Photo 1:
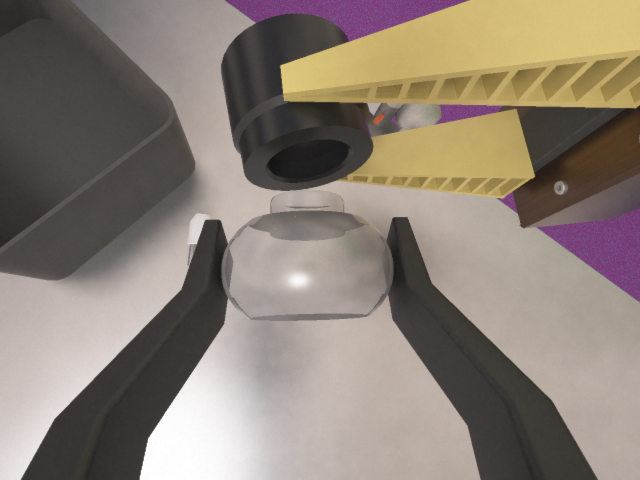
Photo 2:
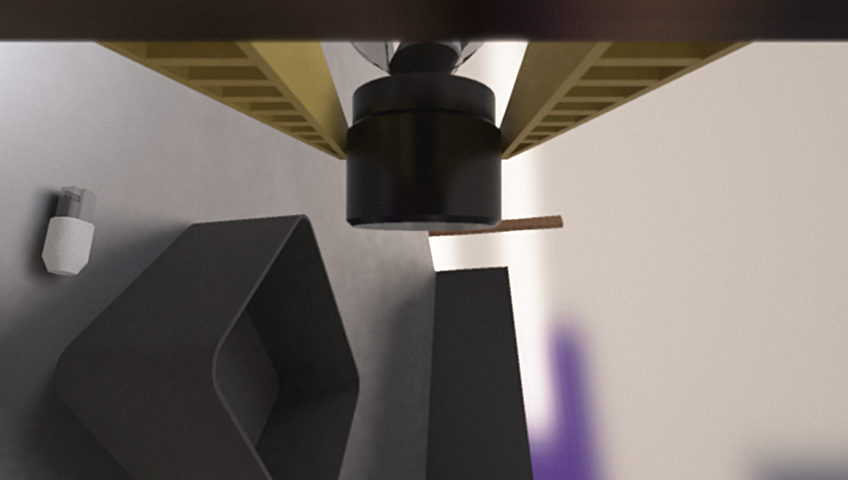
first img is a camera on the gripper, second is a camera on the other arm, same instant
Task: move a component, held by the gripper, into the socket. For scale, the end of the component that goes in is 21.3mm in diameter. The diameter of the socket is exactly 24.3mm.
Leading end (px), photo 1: (307, 200)
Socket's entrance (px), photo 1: (309, 163)
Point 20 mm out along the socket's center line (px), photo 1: (324, 226)
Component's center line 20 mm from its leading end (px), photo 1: (308, 269)
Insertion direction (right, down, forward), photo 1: [-0.21, -0.95, 0.23]
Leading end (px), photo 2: (424, 65)
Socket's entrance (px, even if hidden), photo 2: (424, 101)
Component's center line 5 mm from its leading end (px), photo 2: (422, 50)
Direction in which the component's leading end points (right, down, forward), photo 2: [0.08, 0.97, -0.22]
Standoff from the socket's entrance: 0.0112 m
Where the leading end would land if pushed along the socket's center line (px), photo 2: (424, 105)
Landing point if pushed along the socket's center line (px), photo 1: (299, 165)
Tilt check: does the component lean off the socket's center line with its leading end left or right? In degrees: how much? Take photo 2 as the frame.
5° right
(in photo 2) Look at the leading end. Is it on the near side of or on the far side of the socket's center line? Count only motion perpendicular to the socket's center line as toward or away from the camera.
Far side
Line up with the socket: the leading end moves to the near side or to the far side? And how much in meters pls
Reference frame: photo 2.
0.0031 m to the near side
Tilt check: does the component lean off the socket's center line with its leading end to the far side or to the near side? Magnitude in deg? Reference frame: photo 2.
11° to the near side
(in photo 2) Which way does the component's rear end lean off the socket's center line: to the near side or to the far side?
Far side
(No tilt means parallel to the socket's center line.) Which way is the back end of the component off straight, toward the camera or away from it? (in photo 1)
Away from the camera, by 4°.
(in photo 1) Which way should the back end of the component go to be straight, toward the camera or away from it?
Toward the camera, by 4°.
